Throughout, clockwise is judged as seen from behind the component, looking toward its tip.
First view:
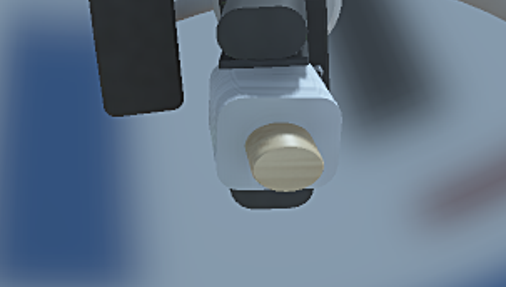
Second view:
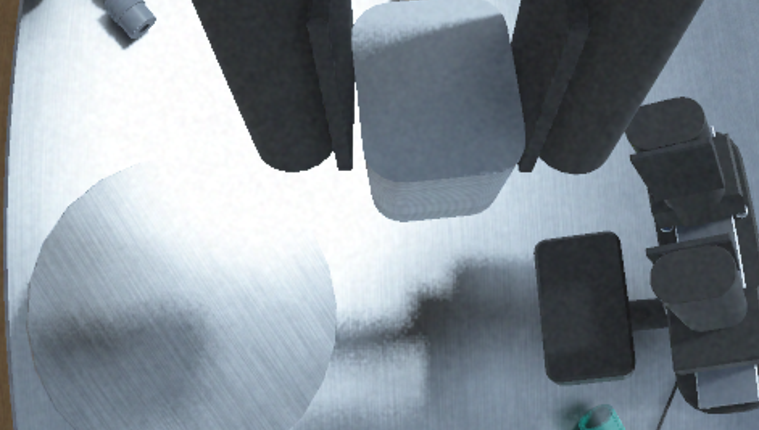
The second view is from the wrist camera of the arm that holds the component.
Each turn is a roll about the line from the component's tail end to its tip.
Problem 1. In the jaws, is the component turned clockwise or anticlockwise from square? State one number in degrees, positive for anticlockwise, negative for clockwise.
6
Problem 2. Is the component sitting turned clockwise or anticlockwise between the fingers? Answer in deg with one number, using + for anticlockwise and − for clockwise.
6
